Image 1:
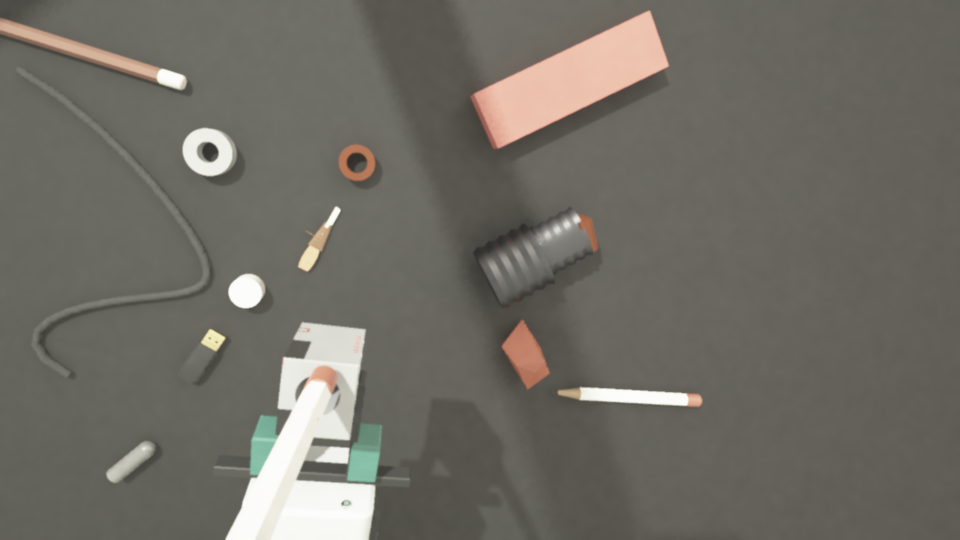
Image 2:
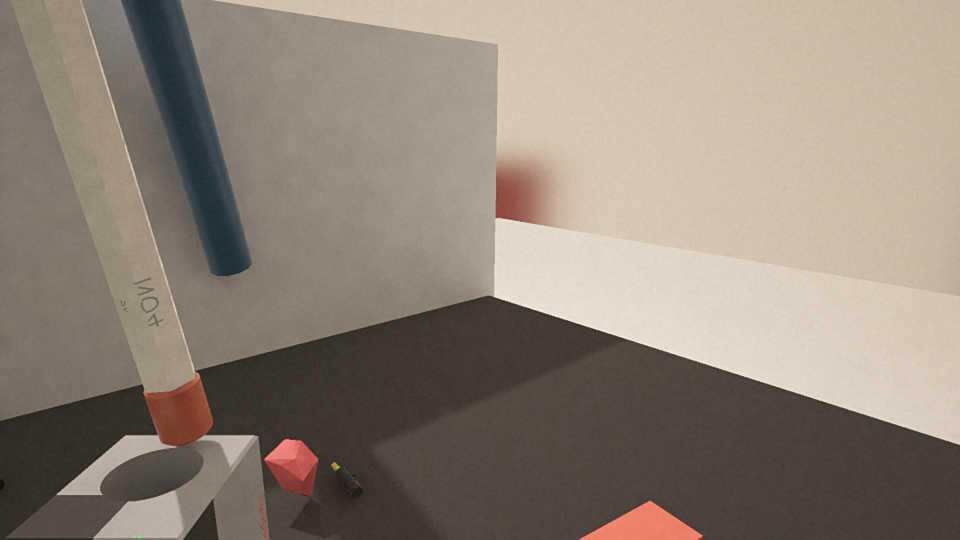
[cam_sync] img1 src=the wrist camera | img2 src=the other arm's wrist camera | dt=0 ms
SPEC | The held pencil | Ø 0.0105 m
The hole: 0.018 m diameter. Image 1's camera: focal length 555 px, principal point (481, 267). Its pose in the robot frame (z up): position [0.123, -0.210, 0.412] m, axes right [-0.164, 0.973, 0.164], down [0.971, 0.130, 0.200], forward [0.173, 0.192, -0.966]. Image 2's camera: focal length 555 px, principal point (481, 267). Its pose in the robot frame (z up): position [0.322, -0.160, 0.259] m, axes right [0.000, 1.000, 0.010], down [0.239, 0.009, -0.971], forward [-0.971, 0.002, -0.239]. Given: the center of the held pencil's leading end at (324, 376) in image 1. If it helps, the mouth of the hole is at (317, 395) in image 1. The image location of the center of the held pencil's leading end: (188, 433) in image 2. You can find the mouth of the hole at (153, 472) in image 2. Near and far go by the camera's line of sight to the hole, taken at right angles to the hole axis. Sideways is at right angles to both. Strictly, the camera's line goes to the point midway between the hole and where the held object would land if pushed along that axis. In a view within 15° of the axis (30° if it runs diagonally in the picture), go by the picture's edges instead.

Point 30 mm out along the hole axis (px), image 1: (306, 431)
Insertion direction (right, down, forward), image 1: [-0.15, -0.20, 0.97]
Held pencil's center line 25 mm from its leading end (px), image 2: (154, 329)
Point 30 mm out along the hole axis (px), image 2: (131, 331)
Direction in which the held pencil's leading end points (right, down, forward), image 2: [0.09, 0.94, 0.34]
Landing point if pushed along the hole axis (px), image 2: (189, 445)
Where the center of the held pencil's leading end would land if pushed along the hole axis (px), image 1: (325, 373)
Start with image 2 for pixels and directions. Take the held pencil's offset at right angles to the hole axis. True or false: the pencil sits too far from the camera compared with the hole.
True
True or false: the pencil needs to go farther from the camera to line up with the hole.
False
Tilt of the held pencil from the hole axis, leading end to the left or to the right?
Right
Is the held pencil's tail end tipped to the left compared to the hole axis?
Yes
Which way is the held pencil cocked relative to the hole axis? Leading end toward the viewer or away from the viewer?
Away
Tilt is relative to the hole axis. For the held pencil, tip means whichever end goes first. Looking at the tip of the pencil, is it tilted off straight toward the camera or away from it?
Away
